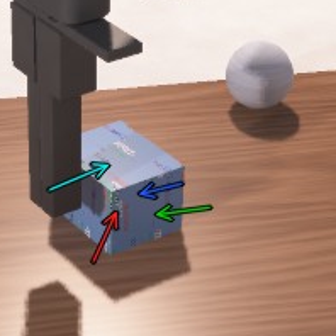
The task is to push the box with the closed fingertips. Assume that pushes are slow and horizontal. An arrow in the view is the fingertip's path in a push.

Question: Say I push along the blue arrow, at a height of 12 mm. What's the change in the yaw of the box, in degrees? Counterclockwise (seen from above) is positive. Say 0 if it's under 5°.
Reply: 0
